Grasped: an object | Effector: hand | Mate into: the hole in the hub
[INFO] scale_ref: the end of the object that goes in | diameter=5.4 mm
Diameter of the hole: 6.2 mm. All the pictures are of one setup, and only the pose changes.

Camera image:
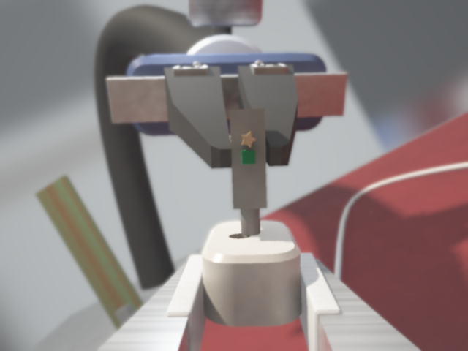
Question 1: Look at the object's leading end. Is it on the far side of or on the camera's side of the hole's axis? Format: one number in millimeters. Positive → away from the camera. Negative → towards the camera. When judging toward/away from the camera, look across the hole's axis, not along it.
+1.0

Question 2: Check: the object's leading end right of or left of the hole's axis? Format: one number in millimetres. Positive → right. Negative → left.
+3.1

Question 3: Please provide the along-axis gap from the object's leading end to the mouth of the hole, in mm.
0.4 mm

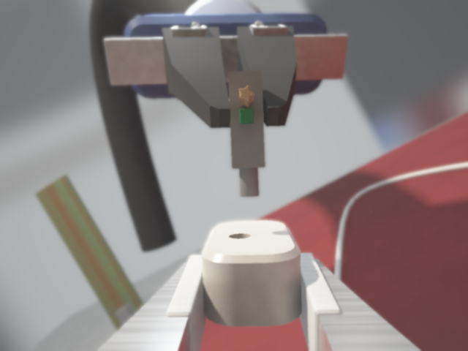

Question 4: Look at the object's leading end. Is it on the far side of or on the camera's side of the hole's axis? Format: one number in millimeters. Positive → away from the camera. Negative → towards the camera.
+3.0

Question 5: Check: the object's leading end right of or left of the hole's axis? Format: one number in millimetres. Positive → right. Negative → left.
+3.1

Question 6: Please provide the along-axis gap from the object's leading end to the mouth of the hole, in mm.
10.5 mm

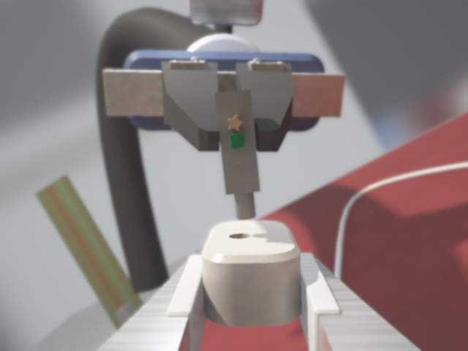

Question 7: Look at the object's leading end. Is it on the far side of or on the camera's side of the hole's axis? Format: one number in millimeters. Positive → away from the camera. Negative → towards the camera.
+0.3

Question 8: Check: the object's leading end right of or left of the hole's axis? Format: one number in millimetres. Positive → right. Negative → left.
+1.9

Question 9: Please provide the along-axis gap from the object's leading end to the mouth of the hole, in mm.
5.1 mm

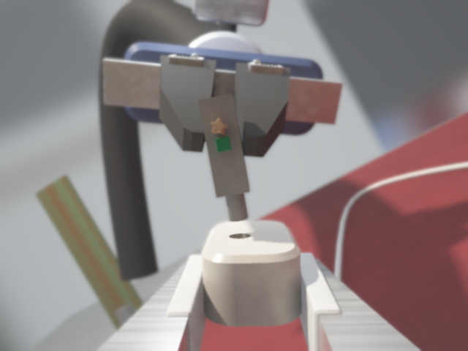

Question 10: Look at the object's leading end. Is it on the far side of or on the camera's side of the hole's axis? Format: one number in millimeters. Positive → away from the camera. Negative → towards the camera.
+1.6

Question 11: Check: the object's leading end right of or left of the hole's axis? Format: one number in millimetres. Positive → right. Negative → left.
0.0

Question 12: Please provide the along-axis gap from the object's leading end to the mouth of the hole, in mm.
4.3 mm

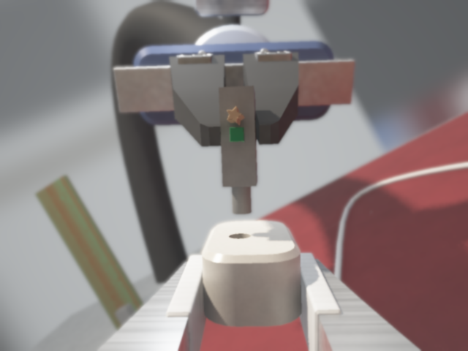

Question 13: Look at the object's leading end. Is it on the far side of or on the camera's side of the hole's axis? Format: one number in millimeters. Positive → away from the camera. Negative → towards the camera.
+1.2

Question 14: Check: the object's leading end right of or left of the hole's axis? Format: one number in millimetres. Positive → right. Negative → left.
+0.8

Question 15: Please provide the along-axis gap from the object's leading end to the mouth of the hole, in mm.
6.2 mm

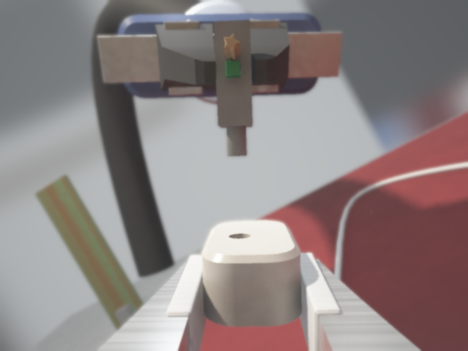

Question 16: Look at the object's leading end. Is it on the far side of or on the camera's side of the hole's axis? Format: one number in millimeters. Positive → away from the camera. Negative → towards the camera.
0.0

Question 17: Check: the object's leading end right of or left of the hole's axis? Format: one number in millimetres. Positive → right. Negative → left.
0.0

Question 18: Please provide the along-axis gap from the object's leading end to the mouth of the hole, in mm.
21.9 mm

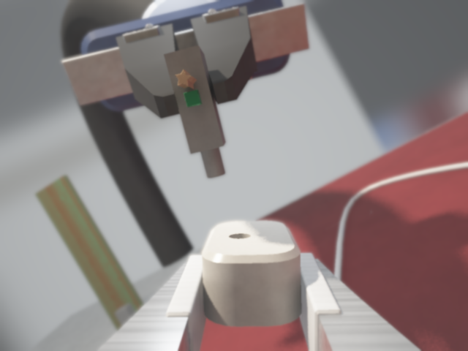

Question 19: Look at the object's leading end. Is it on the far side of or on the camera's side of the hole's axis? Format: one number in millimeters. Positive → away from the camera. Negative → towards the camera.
+2.4

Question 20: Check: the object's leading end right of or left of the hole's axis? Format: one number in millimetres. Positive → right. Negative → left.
-5.8

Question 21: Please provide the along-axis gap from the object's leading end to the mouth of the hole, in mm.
16.6 mm

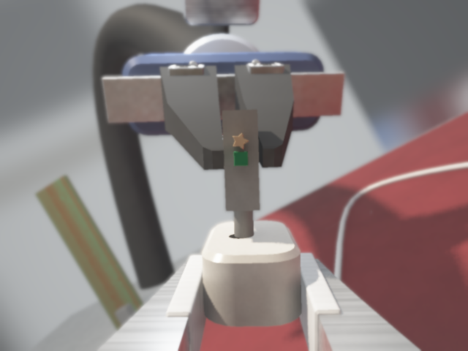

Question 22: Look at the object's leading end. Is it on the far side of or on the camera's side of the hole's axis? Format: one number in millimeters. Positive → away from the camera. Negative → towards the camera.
-0.3

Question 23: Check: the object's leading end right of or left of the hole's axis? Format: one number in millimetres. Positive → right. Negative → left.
+1.2

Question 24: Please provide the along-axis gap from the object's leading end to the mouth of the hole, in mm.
0.2 mm
